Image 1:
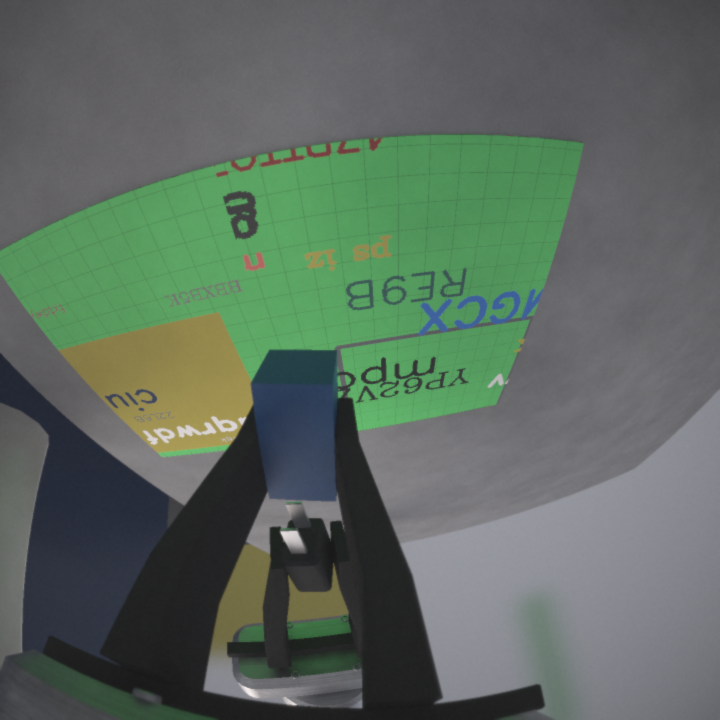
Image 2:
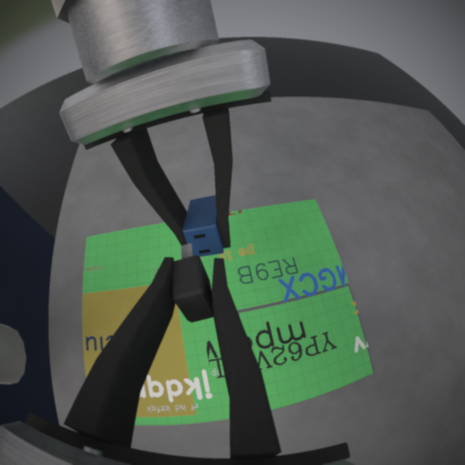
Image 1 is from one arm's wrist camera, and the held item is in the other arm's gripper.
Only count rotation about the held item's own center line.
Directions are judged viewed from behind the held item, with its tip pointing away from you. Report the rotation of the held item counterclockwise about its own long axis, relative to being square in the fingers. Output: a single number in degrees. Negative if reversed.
13
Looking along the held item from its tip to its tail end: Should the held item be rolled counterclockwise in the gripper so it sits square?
yes
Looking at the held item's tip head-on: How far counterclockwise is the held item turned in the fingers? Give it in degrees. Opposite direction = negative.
-13
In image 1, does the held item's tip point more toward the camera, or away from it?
toward
